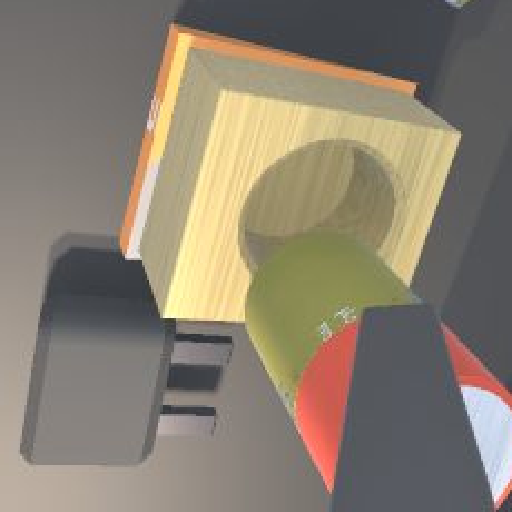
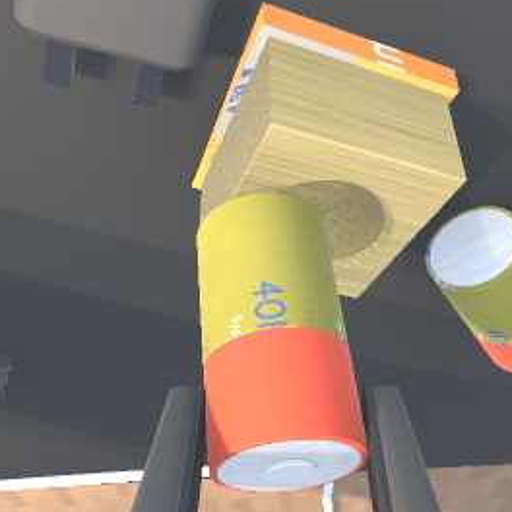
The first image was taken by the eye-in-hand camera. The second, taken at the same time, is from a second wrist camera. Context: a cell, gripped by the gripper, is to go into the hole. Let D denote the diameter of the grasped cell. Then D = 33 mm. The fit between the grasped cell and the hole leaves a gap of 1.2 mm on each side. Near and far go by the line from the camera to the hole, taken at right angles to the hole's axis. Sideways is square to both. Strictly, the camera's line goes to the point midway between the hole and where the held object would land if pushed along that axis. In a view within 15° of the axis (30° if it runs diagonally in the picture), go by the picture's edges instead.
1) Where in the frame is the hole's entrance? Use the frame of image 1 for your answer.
(325, 221)
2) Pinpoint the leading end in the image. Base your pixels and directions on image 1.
(317, 300)
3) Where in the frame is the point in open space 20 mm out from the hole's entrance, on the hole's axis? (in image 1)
(359, 265)
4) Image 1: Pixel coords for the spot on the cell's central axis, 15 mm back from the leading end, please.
(340, 332)
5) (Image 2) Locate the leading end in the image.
(261, 235)
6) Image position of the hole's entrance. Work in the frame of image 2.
(320, 230)
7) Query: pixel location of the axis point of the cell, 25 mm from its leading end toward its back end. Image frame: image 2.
(271, 318)
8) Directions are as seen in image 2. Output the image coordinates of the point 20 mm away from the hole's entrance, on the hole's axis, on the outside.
(325, 292)
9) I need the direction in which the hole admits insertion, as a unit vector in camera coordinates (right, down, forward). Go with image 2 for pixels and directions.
[-0.02, -0.83, 0.56]
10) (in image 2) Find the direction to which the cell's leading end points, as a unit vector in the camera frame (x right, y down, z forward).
[-0.10, -0.82, 0.56]
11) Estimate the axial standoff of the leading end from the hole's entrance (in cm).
0.5 cm
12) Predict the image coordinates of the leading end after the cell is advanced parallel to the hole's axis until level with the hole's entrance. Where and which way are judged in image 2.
(261, 218)
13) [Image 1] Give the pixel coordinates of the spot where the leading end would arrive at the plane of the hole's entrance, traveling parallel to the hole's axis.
(309, 288)
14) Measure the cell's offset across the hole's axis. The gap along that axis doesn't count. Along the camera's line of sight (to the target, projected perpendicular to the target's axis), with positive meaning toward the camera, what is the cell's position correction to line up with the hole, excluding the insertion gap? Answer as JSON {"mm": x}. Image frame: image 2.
{"mm": -6}
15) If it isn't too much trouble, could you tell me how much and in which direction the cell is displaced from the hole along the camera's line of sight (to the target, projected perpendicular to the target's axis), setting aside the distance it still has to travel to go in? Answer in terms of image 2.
6 mm toward the camera
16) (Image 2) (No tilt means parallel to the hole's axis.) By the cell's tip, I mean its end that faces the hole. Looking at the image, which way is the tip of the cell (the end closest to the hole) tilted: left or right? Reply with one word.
left
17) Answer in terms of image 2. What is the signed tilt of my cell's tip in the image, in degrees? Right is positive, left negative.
-5°
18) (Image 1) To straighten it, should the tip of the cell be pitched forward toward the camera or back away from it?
The tip should be pitched forward toward the camera.
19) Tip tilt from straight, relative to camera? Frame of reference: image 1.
5° away from the camera.
